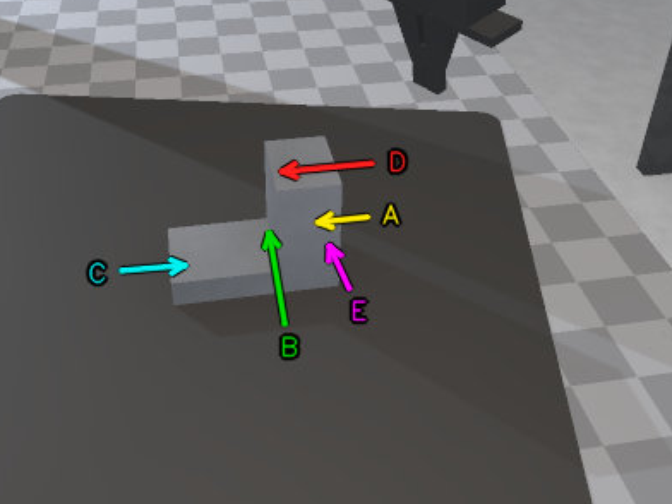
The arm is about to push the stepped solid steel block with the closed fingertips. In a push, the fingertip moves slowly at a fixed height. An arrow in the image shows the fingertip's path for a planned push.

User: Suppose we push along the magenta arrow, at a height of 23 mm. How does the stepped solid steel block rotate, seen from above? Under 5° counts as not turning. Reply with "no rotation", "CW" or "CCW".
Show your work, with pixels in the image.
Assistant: The push goes from [349, 288] to [329, 245].
In the image, it goes mostly up.
The center of mass is at [279, 227].
The push's line passes right of the center of mass.
Pushing up, right of the center of mass, turns it counterclockwise.
Answer: CCW
